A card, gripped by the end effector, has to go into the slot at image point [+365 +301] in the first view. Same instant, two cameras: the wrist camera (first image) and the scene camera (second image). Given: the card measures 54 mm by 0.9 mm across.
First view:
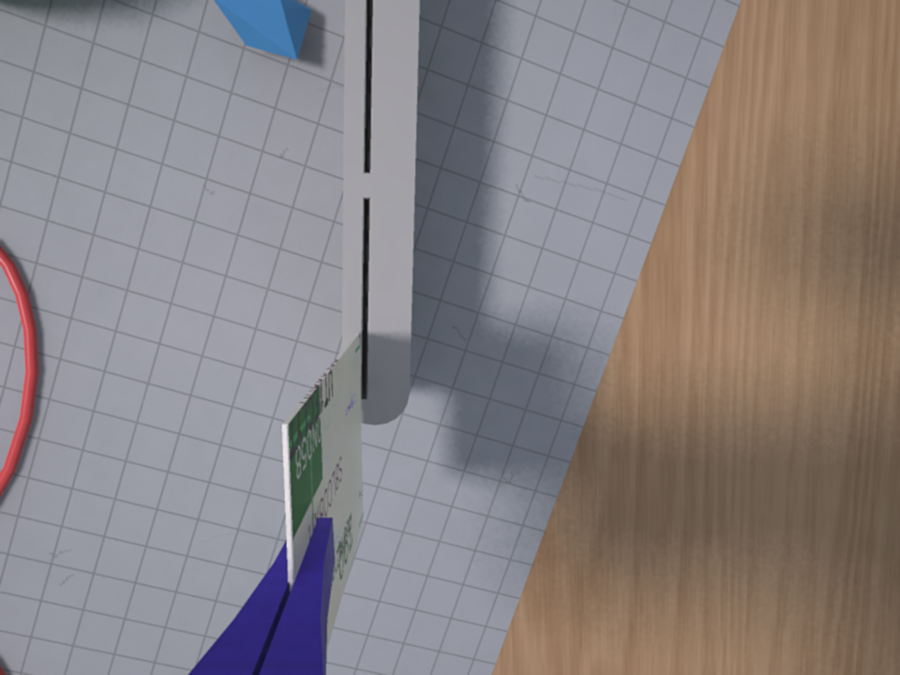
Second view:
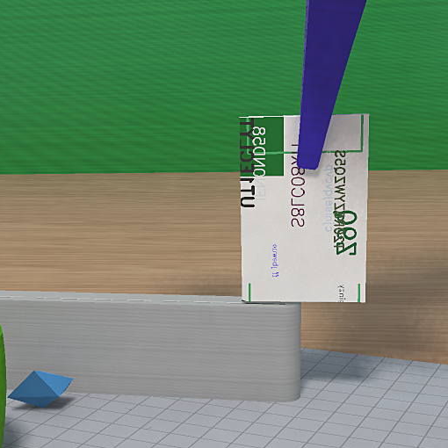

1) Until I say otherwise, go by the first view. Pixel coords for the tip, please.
(359, 429)

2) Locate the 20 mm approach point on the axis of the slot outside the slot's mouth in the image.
(367, 311)

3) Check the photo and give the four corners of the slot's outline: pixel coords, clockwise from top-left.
(363, 200), (370, 201), (367, 396), (361, 396)

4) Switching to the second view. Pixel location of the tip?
(302, 301)

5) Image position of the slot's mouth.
(223, 302)

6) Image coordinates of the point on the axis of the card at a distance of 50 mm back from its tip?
(303, 195)

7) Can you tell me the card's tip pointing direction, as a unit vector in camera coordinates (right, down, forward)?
[0.07, 0.95, 0.31]

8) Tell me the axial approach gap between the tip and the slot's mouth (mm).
2 mm

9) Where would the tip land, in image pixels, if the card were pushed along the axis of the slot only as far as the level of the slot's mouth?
(302, 305)

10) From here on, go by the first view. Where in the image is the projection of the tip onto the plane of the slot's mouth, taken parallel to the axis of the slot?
(359, 427)

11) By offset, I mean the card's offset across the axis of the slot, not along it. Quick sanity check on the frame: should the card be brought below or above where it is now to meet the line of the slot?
Above

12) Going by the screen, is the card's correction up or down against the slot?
The correction is up on the screen.

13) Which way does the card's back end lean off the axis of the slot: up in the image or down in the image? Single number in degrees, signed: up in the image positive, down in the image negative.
1

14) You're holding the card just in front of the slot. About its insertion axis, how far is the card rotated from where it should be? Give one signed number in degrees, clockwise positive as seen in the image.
-2°

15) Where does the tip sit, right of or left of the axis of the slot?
Left

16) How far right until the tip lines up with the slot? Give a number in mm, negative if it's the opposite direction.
2

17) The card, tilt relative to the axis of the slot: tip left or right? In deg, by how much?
Right, 8°

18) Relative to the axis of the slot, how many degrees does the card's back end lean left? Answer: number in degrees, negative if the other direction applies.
8

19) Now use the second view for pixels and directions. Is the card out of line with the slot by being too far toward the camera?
Yes

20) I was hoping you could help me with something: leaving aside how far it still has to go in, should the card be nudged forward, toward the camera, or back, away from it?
back
